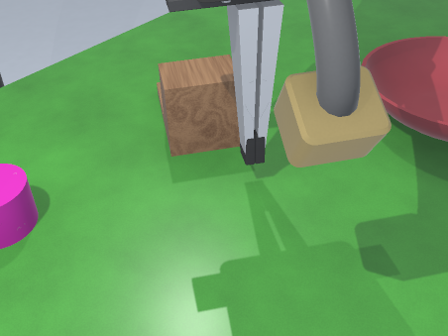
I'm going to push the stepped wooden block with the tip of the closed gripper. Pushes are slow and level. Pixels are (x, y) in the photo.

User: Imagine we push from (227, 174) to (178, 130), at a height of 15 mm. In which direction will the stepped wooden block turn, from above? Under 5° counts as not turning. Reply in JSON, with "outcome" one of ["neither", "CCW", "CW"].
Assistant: {"outcome": "CW"}
